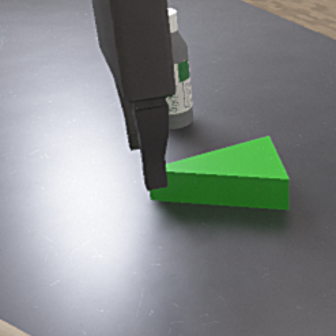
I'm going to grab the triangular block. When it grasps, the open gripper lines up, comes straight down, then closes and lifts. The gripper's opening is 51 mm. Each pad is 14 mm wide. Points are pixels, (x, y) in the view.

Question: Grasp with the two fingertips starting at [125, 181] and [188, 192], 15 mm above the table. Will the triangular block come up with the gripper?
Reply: No
